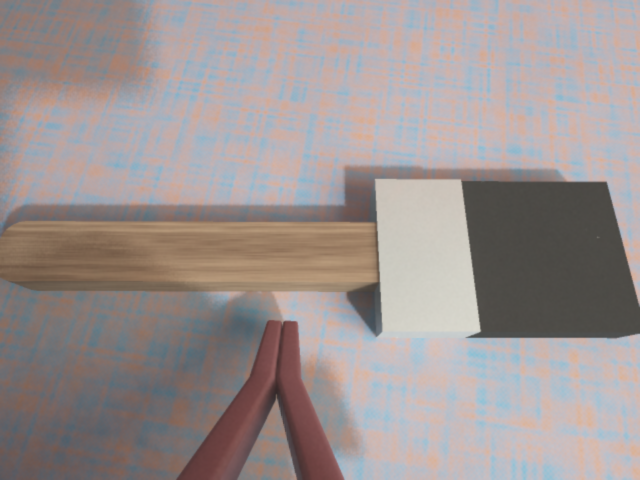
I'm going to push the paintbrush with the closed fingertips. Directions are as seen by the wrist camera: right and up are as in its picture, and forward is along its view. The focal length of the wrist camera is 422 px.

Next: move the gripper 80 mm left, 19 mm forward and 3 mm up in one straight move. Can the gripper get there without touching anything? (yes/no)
no
